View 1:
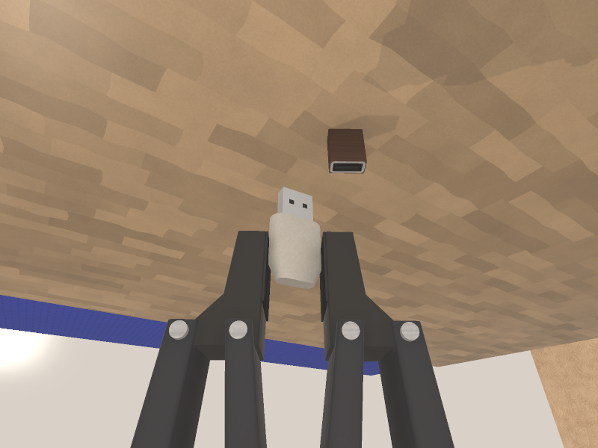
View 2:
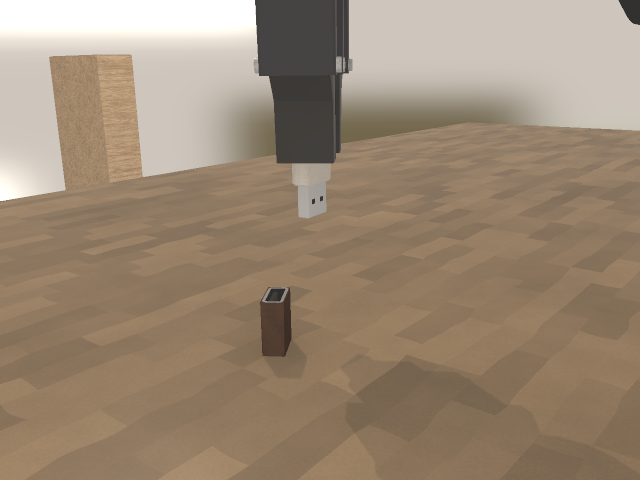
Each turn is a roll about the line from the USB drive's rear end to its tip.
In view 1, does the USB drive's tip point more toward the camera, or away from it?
away
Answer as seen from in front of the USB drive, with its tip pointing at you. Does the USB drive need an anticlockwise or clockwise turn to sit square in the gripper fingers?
clockwise
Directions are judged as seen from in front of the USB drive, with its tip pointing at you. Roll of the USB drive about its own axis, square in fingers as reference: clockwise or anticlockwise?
anticlockwise
